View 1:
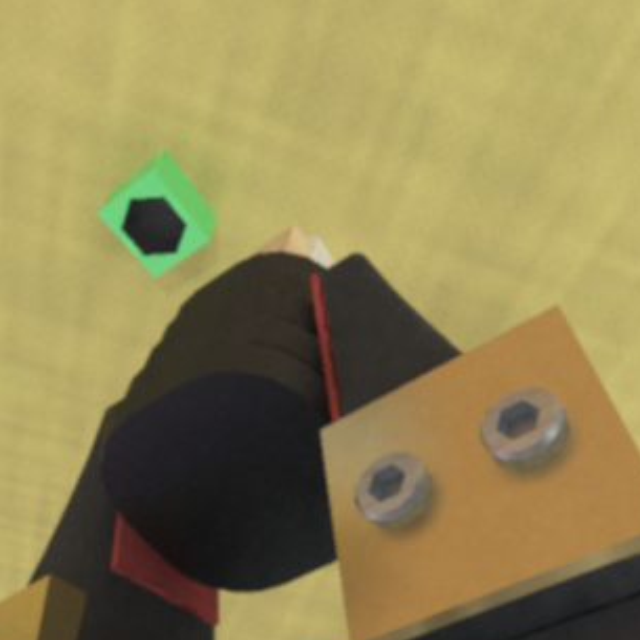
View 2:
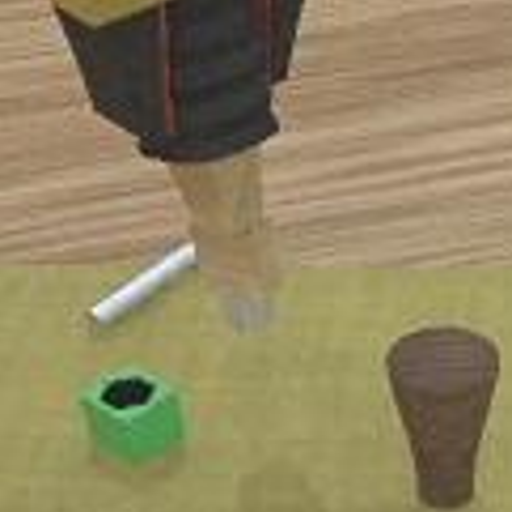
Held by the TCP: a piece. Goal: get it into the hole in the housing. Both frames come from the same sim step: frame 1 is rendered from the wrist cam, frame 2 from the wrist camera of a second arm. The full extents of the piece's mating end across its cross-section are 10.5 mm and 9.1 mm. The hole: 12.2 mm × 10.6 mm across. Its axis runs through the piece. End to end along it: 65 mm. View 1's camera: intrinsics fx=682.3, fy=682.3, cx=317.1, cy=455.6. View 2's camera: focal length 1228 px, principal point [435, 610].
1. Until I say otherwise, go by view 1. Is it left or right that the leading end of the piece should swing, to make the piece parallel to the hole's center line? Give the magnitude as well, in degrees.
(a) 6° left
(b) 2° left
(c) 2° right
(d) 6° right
a
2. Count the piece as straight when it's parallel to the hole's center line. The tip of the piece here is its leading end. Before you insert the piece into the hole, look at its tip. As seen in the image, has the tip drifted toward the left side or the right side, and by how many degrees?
The right side, 6 degrees
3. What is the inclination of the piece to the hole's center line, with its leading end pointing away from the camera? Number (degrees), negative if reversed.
5
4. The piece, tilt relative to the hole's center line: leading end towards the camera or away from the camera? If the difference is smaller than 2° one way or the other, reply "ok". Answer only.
Away
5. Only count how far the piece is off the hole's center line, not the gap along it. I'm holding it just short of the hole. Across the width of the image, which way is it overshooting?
To the right.
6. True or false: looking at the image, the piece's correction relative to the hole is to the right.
False
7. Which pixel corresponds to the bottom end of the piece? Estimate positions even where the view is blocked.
[304, 263]
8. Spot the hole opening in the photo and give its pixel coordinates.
[153, 227]
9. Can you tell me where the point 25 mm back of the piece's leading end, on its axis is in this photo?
[287, 320]
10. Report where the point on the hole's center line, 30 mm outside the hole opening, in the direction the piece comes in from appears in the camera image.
[114, 306]
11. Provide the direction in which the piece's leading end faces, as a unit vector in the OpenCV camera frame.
[0.08, -0.55, 0.83]
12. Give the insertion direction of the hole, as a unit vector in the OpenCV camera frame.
[0.01, -0.65, 0.76]
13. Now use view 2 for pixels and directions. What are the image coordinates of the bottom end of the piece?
[252, 321]
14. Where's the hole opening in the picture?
[127, 393]
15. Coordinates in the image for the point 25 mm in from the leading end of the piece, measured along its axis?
[224, 201]
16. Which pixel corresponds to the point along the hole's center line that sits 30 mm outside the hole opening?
[95, 261]
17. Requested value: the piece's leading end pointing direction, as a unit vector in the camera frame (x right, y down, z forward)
[0.12, 0.76, 0.64]
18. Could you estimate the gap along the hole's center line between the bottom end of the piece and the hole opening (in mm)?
12
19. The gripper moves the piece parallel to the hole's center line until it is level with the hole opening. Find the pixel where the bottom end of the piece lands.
[259, 371]
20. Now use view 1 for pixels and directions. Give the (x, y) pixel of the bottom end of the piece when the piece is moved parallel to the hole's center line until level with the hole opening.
[306, 234]
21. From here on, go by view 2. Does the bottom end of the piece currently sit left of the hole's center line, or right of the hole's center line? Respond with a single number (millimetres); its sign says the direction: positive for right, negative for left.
28
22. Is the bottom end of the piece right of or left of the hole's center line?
Right
